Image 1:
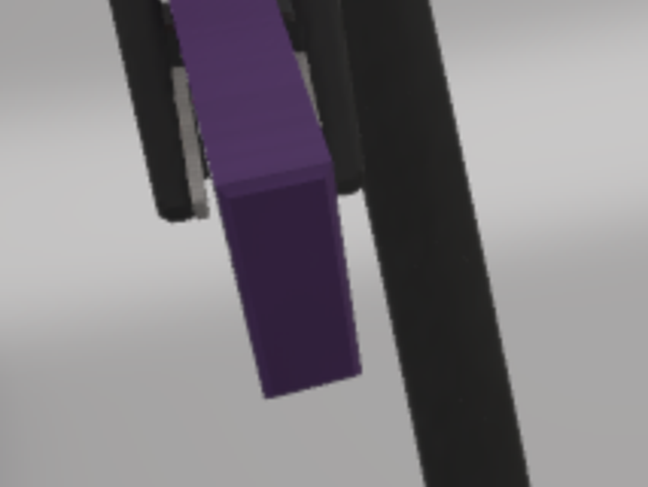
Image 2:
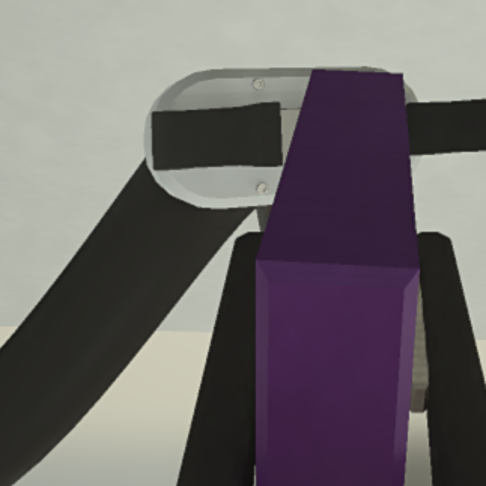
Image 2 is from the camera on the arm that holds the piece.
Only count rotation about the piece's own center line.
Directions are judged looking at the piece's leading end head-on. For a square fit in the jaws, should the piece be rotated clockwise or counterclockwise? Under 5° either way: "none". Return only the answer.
none
